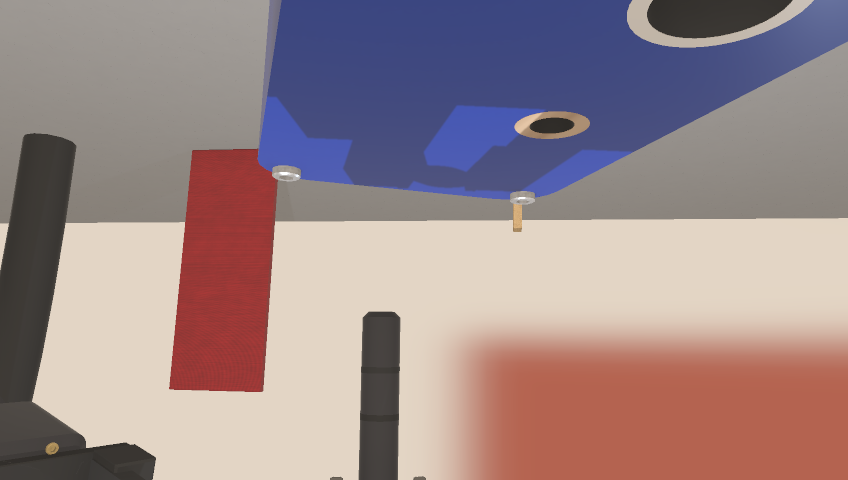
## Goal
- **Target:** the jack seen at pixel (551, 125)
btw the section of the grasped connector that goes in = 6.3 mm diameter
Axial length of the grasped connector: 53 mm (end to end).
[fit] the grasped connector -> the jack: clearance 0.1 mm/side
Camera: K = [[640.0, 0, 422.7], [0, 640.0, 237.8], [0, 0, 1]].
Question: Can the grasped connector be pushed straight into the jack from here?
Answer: No. Tilt the grasped connector's tail end 2 deg to the near side, pivoting on its leading end. Move the grasped connector 26.5 mm right and 16.4 mm to the near side. Then push it straight in.
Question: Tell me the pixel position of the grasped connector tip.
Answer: (381, 311)
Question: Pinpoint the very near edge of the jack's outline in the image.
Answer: (555, 117)
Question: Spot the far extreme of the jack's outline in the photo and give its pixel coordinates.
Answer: (548, 133)
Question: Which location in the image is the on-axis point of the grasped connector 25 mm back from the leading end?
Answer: (378, 467)
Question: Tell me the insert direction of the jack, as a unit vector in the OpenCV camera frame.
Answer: [0.02, -0.98, 0.20]
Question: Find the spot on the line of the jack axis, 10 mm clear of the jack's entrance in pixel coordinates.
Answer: (553, 190)
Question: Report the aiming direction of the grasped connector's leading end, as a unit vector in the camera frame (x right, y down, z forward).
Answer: [0.01, -0.99, 0.16]
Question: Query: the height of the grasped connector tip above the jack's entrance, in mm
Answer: 26.7 mm
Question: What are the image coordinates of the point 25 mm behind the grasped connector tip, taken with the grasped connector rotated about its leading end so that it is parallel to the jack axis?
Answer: (376, 468)
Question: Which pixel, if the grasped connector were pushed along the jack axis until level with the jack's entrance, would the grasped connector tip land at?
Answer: (386, 160)
